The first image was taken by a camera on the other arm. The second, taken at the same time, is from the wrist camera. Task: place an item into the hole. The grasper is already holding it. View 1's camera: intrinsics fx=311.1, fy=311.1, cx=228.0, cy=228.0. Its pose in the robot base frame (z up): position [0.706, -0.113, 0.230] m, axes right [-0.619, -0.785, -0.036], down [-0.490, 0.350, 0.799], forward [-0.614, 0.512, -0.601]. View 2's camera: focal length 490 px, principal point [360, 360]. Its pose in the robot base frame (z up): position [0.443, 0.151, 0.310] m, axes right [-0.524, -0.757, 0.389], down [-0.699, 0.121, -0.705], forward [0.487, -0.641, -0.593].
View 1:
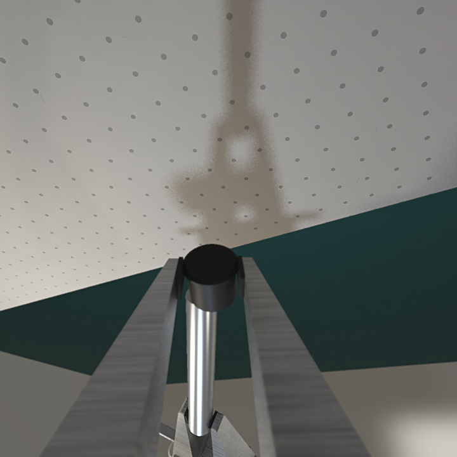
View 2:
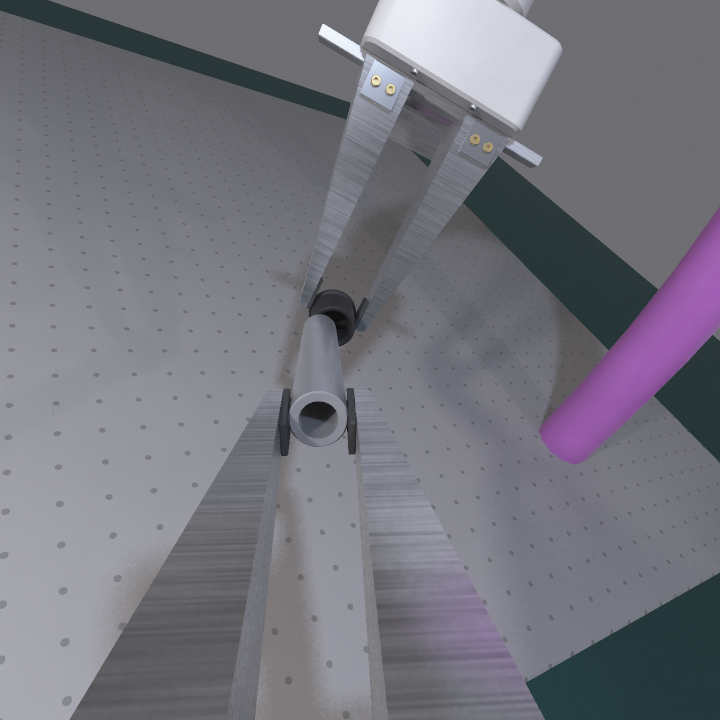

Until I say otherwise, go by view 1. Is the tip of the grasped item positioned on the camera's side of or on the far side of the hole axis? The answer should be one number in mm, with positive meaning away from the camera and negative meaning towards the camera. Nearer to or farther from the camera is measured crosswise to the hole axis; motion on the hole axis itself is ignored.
3.5

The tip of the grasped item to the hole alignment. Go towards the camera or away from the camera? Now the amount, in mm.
towards, 3.5 mm

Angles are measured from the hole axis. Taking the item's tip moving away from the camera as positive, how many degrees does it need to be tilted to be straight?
-10°

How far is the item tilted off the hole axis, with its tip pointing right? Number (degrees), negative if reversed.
6

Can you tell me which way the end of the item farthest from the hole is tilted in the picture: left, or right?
Left
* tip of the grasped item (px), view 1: [201, 294]
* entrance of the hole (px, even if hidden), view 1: [213, 293]
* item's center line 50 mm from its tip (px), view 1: [201, 356]
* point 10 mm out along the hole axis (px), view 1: [214, 304]
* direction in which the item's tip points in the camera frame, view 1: [0.05, -0.87, -0.48]
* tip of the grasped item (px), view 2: [319, 330]
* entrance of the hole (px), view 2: [332, 327]
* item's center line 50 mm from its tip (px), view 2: [319, 354]
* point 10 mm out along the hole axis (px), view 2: [333, 335]
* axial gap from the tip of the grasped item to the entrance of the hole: 4.3 mm
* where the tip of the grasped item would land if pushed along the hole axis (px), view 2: [319, 327]
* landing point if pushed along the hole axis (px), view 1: [201, 289]

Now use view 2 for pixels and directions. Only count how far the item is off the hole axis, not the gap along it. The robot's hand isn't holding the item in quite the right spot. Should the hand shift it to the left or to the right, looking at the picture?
It should shift it to the right.

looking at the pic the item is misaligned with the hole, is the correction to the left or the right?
to the right
